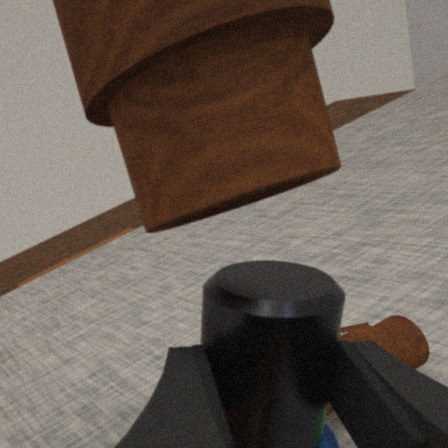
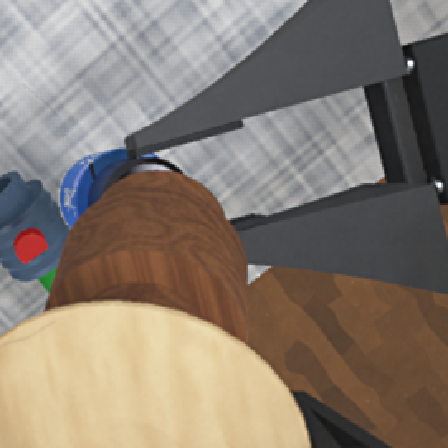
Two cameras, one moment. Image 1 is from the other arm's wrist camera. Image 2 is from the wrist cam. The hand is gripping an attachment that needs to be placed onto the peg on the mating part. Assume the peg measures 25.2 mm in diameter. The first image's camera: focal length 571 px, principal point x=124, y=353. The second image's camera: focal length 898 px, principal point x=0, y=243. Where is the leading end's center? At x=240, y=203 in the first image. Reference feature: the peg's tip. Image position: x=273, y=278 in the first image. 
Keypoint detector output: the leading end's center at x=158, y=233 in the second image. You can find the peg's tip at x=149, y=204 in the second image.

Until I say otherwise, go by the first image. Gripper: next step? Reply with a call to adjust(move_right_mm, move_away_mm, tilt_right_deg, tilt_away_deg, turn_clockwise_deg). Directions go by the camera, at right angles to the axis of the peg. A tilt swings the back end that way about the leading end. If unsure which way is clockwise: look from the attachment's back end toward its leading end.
adjust(6.8, -0.3, 20, -15, 0)
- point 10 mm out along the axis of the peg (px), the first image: x=279, y=223
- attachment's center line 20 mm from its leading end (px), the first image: x=207, y=86
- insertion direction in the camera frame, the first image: [0.02, 0.89, 0.46]
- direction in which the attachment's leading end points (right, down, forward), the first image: [0.30, 0.94, 0.13]
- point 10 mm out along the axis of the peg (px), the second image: x=156, y=205
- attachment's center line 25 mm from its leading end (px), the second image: x=151, y=278
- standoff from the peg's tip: 13 mm
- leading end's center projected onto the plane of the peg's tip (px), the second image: x=148, y=230
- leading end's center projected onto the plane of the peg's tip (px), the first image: x=235, y=276
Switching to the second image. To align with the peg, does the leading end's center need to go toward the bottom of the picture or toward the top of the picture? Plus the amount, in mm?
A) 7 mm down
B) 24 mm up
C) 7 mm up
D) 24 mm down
C
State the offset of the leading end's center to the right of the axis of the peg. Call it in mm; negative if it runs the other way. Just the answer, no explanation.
0
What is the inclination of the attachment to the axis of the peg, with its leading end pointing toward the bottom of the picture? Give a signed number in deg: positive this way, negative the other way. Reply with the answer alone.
-20.6
